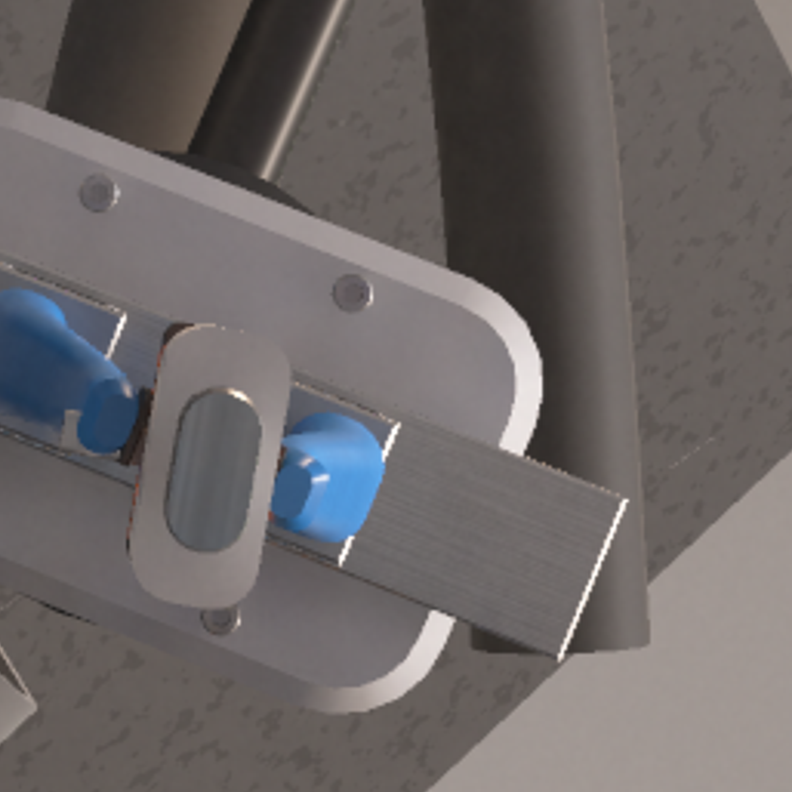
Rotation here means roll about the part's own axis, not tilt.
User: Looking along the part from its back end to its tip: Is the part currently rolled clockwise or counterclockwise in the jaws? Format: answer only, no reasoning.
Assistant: Clockwise
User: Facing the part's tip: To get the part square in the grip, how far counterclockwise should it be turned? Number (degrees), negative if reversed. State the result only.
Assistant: -11.9
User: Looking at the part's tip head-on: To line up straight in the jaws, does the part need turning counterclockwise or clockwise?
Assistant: Clockwise
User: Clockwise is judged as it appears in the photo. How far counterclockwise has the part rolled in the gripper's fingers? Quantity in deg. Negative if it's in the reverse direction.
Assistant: +11.9
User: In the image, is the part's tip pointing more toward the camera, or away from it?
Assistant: Toward
